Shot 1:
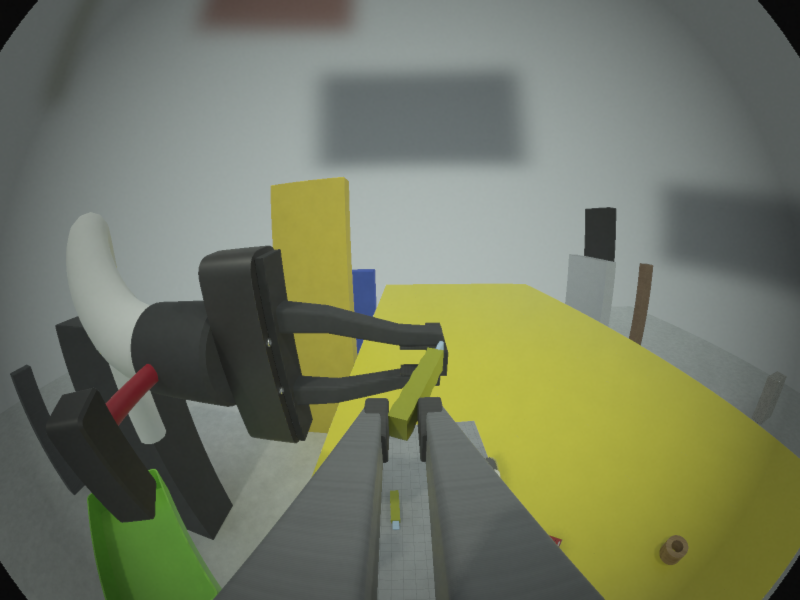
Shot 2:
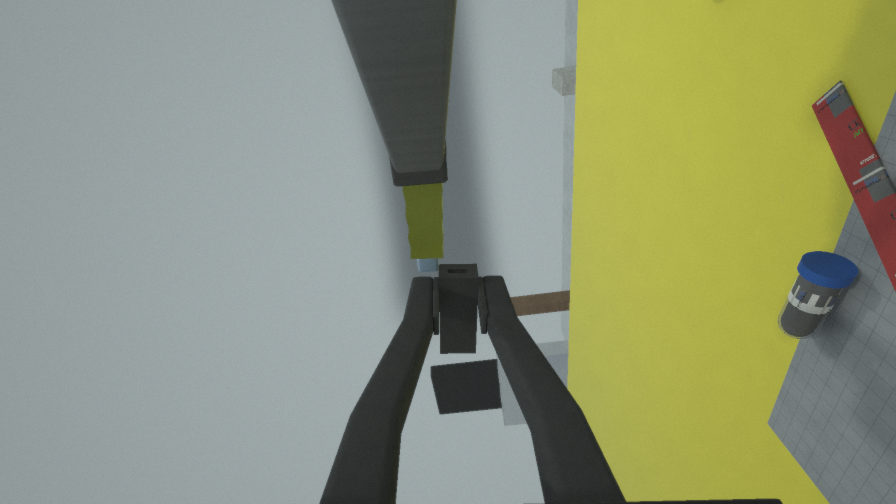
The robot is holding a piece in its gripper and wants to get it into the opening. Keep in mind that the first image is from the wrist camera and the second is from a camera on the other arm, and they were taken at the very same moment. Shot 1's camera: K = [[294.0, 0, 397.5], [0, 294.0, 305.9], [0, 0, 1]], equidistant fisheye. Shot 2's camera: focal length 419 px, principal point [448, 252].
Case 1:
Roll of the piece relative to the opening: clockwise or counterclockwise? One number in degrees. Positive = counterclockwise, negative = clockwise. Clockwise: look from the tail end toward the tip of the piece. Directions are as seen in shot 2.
0.0
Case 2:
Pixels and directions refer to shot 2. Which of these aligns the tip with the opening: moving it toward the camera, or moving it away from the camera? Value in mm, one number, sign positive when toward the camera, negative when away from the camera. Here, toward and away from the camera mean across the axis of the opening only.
1
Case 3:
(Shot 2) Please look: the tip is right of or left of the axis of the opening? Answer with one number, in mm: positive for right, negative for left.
-12
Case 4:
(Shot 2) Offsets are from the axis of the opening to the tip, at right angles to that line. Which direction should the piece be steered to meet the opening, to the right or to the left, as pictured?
It should be steered to the right.
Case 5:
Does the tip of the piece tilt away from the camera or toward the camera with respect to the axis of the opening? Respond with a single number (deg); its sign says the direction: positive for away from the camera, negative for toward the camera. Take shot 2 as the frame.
21.2
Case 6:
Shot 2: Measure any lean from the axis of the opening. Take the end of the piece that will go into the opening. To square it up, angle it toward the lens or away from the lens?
Toward the lens
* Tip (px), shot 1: [441, 347]
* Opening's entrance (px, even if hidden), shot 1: [438, 365]
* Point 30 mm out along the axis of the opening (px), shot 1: [445, 398]
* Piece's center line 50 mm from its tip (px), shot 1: [410, 405]
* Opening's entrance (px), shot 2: [458, 270]
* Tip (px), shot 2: [428, 269]
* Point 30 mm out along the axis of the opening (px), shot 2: [458, 201]
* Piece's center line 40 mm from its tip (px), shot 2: [423, 197]
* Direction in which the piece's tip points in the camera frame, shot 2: [0.00, 0.61, 0.79]
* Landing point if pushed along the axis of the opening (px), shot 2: [428, 270]
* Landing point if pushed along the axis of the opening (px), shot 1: [441, 346]
